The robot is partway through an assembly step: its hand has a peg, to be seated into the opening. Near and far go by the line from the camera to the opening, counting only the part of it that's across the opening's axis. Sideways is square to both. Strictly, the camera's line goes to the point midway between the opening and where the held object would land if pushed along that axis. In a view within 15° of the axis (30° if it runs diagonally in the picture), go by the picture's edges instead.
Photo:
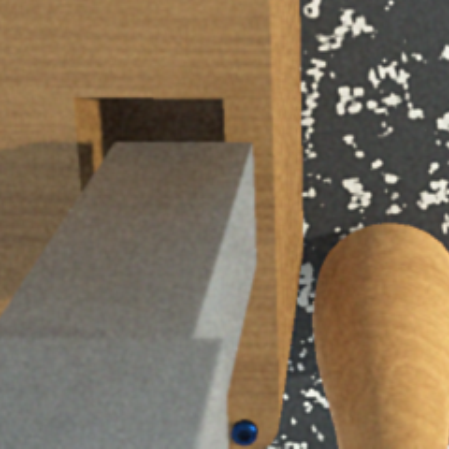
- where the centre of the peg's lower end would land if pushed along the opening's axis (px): [195, 183]
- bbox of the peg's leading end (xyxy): [115, 141, 256, 264]

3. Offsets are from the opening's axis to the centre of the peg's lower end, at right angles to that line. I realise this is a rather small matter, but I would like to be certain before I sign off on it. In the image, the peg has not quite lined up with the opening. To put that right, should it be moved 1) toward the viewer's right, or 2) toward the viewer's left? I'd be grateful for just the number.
2

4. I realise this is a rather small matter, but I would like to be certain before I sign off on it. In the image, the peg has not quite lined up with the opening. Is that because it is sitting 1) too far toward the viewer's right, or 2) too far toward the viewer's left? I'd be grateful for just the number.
1
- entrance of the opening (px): [152, 166]

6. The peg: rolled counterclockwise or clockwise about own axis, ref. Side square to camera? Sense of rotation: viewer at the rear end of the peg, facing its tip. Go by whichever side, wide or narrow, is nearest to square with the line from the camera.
counterclockwise
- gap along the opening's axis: 6.4 mm
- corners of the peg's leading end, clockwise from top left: [115, 141], [252, 142], [256, 264], [124, 263]

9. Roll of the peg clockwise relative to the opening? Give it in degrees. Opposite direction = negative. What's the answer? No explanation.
0
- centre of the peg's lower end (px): [187, 204]
